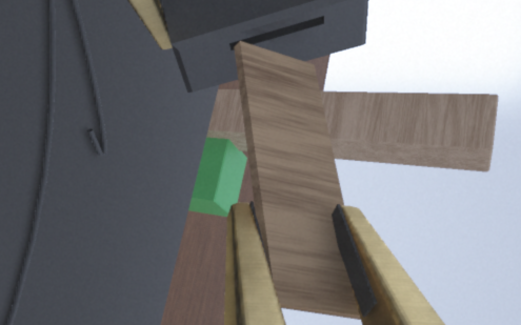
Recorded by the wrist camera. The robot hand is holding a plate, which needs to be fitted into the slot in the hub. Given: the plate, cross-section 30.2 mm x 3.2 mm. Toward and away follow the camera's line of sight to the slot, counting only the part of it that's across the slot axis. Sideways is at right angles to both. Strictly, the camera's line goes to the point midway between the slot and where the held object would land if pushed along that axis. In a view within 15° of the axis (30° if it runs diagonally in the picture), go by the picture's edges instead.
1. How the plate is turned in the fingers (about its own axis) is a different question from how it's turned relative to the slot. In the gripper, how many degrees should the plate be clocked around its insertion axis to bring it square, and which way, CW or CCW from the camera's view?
22° CCW
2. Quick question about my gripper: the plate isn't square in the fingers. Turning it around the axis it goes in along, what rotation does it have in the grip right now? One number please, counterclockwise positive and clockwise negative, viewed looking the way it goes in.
-22°
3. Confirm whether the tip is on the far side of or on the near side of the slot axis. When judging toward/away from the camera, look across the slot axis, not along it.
far side
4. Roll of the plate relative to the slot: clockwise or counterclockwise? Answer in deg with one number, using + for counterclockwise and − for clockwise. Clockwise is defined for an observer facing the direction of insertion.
-43
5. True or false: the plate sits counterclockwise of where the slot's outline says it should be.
False.
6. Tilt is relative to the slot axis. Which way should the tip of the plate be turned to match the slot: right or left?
Left
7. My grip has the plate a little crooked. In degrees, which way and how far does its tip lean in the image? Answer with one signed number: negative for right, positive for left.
-7°
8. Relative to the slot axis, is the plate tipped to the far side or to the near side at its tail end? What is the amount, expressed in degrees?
far side, 3°
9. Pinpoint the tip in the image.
[274, 55]
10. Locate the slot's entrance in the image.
[276, 33]
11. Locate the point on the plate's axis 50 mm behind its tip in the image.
[298, 190]
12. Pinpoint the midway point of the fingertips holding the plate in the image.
[291, 210]
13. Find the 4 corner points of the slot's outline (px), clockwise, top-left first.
[229, 43], [324, 15], [324, 23], [231, 50]
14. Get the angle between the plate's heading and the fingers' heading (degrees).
15°
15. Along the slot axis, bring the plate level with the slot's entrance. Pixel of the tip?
[269, 40]
